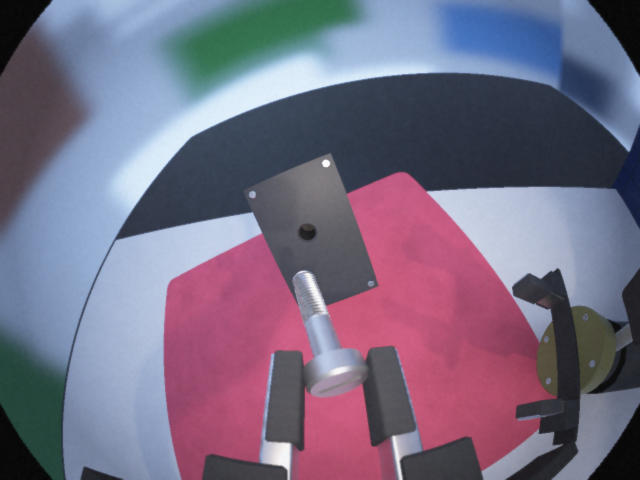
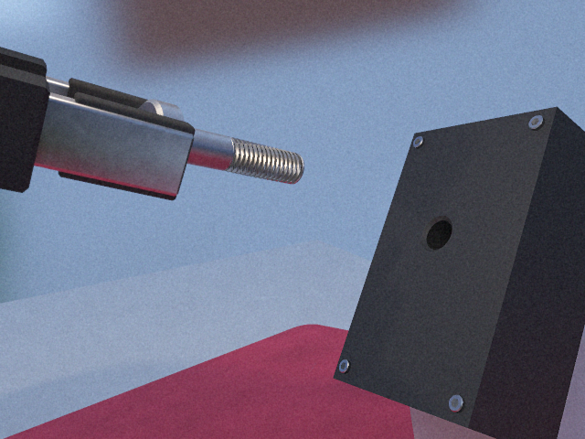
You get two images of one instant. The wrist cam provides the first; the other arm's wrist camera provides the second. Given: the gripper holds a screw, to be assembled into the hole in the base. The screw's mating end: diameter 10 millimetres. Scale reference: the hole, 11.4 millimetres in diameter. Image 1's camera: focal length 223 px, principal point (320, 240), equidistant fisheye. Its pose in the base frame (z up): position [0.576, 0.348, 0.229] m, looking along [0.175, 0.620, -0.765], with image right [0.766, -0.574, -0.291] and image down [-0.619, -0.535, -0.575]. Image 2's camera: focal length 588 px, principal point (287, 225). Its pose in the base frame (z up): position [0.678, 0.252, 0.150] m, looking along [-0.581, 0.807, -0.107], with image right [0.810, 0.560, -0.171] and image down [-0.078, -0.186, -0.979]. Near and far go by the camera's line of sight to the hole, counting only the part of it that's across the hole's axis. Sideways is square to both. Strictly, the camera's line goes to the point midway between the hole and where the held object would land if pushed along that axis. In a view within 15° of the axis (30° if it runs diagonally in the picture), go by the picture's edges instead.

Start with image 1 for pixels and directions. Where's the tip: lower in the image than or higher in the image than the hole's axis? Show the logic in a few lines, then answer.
Tip at (303, 279), hole at (307, 233)
Gap along the axis ≈ 62.3 mm
Pushed straight in, it lands at (307, 240)
Its miss has a component of 7.6 px toward the bottom of the picture
Scale that way ≈ 1.38 px/mm
Offset = 7.6 / 1.38 = 5.5 mm
Answer: lower
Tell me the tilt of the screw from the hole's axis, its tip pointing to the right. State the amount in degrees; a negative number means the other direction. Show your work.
Tip at (303, 279)
50 mm back along its center line: (338, 382)
If it were straight, that would be at (294, 364)
The difference has a component of 44.0 px to the right
At about 3.8 px/mm, that's 44.0 / 3.8 = 11.6 mm
Its tail end leans asin(11.6 / 50) = 13° that way, so its tip points to the left
Answer: -13
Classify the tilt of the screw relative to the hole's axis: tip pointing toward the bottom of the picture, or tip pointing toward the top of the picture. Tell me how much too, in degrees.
13° up
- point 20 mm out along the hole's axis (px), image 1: (306, 241)
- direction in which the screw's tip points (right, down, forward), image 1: [-0.25, -0.47, 0.85]
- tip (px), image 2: (294, 168)
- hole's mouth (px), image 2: (436, 233)
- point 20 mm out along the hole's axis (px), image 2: (398, 210)
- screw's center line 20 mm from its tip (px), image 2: (241, 157)
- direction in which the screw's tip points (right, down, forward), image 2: [0.77, 0.11, 0.63]
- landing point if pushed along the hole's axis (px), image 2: (428, 246)
